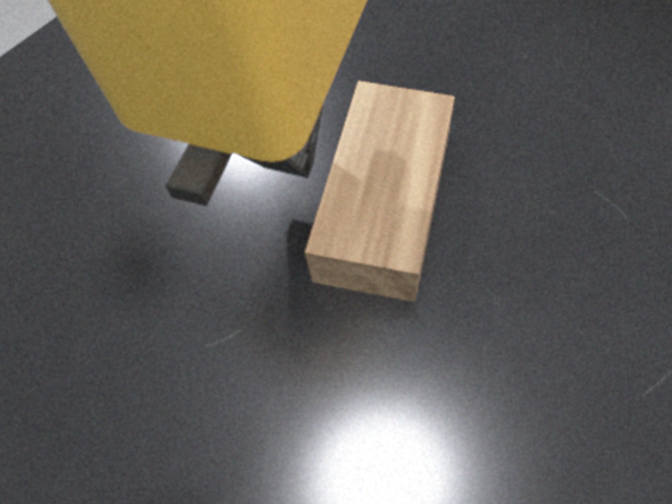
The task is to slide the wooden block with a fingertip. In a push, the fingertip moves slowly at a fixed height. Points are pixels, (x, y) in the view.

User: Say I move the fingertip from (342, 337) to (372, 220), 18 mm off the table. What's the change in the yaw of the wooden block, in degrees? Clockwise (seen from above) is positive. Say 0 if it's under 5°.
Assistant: 0

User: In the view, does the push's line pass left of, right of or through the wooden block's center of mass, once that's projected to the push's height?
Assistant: Through it
